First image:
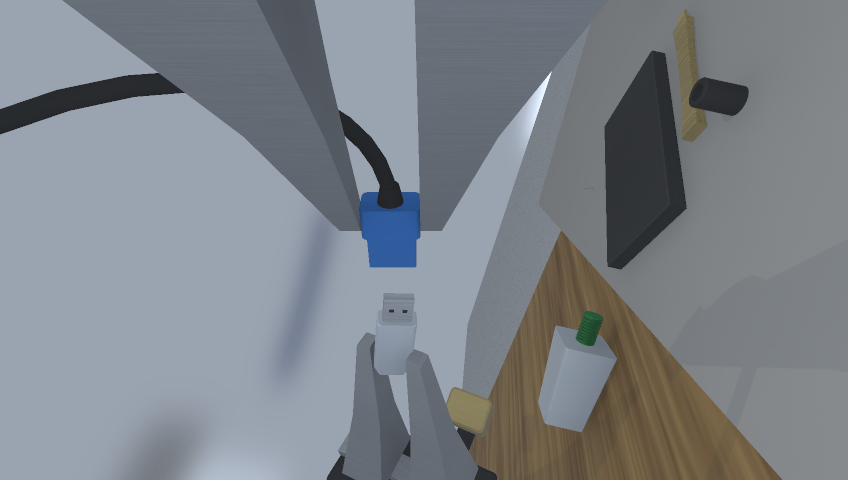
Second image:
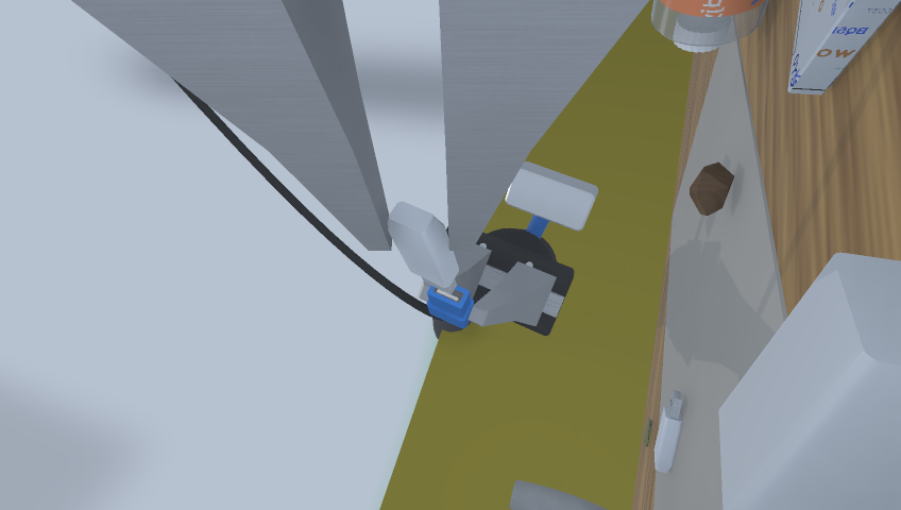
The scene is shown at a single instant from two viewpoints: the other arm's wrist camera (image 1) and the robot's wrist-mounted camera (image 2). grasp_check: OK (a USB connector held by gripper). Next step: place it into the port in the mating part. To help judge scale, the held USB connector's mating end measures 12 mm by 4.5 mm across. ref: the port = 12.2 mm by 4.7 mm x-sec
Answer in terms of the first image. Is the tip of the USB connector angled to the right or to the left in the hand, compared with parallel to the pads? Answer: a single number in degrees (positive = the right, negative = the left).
+8
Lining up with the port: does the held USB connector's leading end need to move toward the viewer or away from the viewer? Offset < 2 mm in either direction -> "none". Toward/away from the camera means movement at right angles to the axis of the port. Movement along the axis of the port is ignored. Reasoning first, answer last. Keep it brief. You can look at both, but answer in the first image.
The first image: tip at [399, 296], port at [393, 259]
The second image: tip at [440, 283], port at [448, 292]
Let g be the gap along the axis, d the offset away from the first image's camera, and s the offset to the right in the first image
s ≈ 1.4 mm
In the first image it looks 14.8 mm out along the axis: 0.77 g - 0.64 d = 14.8
In the second image it looks -2.4 mm across the axis (right is positive): -0.65 d + 0.76 s = -2.4
Solving: g = 23.7 mm, d = 5.3 mm
Final answer: toward
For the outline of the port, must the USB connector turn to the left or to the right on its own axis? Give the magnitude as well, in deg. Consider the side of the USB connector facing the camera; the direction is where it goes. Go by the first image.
left, 4°
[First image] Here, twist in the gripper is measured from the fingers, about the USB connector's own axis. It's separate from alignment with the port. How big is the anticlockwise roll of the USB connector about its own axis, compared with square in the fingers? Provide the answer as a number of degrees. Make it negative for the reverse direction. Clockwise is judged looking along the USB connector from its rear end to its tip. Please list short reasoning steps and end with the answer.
Across its tip, its midline runs from [383, 296] to [414, 297]
Square in the fingers, that would run from [385, 291] to [412, 302]
So it's rolled about 30° clockwise
Final answer: -30
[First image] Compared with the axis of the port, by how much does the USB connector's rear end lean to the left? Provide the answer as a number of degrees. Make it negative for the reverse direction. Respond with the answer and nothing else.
+6
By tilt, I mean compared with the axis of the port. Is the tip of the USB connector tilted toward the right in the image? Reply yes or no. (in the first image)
yes
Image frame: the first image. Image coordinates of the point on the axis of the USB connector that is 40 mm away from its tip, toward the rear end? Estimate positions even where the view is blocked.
[392, 360]
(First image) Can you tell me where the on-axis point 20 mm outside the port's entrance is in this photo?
[395, 299]
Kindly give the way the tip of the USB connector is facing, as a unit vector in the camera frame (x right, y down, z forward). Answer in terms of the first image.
[0.11, -0.79, -0.61]
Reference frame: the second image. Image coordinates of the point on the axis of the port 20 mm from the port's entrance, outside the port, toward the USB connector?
[445, 274]
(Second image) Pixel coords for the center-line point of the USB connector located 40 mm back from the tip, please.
[415, 228]
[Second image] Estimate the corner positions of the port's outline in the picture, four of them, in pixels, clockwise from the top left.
[437, 281], [464, 293], [459, 303], [432, 291]
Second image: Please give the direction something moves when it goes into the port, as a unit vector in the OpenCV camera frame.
[0.06, 0.42, 0.91]
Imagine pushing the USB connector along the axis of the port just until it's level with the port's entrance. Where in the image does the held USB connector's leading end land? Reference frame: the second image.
[444, 304]
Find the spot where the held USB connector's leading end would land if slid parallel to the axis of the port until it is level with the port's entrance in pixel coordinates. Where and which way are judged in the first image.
[396, 249]
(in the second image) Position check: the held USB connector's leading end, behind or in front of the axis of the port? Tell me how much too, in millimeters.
in front, 4.8 mm
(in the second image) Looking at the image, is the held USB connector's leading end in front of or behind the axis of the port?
in front
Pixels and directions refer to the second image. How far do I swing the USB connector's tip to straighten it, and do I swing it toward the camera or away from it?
3°, away from the camera
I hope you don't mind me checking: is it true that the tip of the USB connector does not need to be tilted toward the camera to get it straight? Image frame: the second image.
Yes
